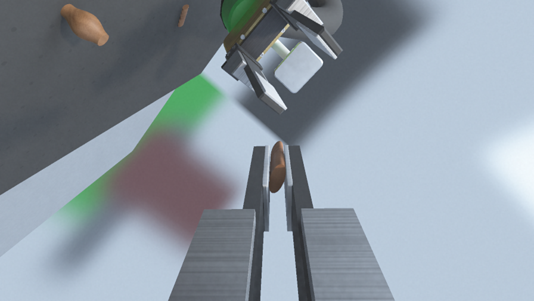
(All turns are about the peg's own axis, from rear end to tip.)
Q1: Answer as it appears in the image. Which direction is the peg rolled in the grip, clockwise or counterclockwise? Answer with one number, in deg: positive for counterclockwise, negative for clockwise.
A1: -18
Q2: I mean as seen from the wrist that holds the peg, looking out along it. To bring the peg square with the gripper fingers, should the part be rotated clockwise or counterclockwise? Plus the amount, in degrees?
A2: Counterclockwise, 18 deg
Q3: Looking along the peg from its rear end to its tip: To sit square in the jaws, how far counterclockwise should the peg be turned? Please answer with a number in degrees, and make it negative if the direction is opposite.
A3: 18
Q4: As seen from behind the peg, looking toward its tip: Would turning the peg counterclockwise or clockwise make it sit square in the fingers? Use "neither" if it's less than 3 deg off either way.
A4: Counterclockwise
